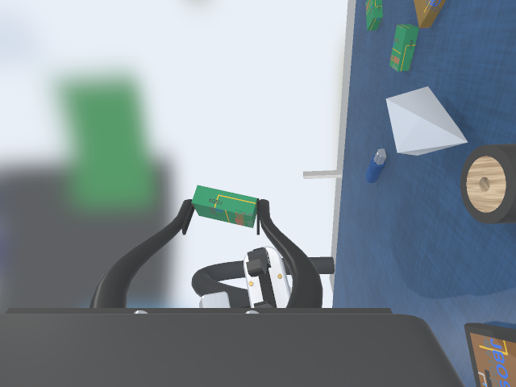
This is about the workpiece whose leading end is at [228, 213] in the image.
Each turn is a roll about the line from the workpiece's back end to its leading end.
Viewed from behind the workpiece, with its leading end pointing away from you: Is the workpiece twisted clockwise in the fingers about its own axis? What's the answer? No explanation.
Yes

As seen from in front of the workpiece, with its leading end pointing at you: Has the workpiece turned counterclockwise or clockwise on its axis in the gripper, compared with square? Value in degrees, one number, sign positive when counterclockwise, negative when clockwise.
13

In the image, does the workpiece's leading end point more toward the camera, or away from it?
Away
